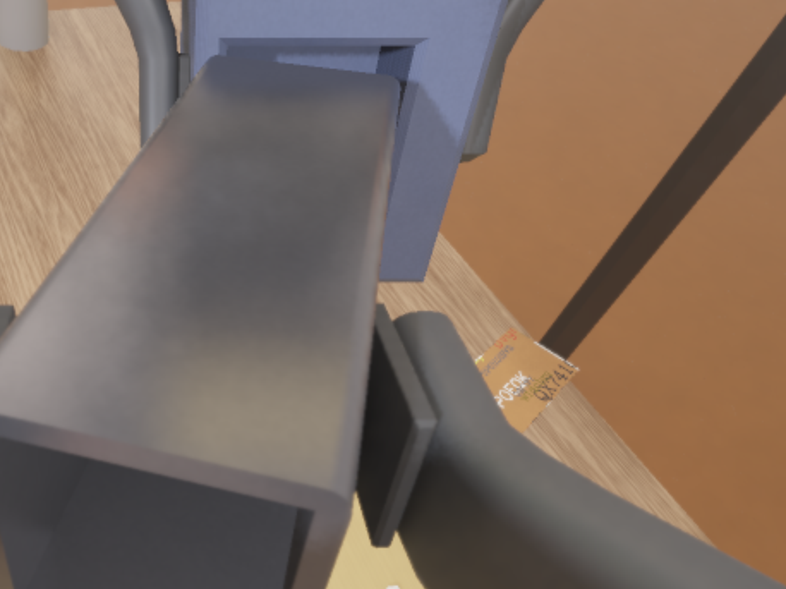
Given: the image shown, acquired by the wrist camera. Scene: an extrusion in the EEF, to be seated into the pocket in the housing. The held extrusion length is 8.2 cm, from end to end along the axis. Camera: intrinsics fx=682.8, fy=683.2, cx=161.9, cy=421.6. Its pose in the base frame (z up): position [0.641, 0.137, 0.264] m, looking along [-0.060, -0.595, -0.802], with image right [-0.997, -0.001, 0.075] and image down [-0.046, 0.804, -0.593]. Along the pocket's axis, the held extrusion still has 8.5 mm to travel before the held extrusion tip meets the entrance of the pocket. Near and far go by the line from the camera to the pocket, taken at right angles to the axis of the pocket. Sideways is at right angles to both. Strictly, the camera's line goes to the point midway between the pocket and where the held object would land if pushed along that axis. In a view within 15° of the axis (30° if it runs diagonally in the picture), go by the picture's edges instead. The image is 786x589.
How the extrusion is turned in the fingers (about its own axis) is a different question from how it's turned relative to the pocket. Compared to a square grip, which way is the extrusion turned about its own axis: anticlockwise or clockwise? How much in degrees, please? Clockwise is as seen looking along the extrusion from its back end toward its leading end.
clockwise, 1 degree
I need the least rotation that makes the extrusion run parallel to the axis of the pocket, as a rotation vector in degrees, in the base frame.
[3, -3, 16]
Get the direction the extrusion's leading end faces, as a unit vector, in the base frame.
[-0.29, -0.95, -0.13]
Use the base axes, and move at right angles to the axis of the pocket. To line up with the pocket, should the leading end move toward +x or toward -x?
-x
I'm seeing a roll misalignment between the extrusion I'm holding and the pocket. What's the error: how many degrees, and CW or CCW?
2° CW
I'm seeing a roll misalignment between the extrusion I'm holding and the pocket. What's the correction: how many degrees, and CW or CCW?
2° CCW
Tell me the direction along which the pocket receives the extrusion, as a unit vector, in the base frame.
[0.00, -0.98, -0.18]
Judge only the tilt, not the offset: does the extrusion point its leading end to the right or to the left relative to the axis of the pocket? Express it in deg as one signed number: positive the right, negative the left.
+16
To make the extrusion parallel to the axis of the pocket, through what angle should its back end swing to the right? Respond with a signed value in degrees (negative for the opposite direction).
+16
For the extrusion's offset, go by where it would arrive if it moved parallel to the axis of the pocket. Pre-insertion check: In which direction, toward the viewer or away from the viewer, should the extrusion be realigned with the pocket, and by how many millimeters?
Away from the viewer, 2.7 mm
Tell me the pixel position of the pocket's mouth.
x=309, y=144
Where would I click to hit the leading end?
x=286, y=162
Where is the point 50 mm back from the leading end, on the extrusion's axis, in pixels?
x=220, y=342
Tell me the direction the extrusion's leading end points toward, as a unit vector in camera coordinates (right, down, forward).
[0.28, -0.68, 0.68]
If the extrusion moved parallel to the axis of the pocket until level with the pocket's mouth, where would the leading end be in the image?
x=279, y=143
